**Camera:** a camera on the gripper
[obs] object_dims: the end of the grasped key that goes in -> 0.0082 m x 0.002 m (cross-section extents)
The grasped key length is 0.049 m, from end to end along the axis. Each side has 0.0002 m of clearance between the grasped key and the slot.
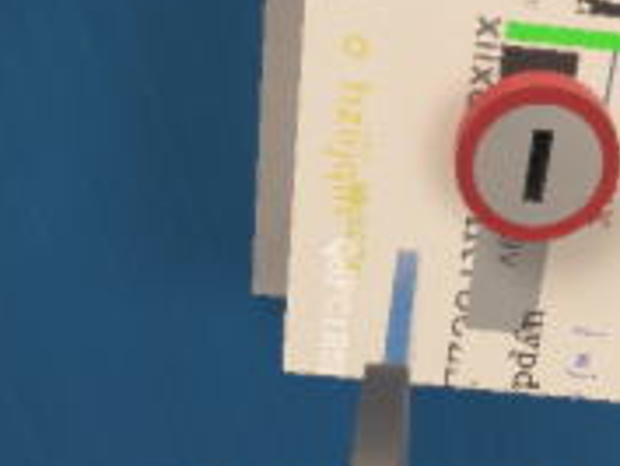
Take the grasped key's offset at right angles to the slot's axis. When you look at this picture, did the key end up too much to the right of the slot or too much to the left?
left

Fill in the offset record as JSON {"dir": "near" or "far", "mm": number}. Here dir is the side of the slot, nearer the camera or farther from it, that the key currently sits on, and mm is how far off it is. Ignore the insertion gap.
{"dir": "near", "mm": 3.6}

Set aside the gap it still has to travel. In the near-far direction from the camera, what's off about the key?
It's too near the camera.

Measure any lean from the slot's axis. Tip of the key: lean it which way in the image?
Left

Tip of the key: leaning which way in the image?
Right

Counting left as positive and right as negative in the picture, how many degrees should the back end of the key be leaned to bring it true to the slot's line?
-3°

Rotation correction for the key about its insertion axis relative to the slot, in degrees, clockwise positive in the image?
+5

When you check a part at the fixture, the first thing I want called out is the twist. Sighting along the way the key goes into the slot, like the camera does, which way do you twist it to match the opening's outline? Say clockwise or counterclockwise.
clockwise
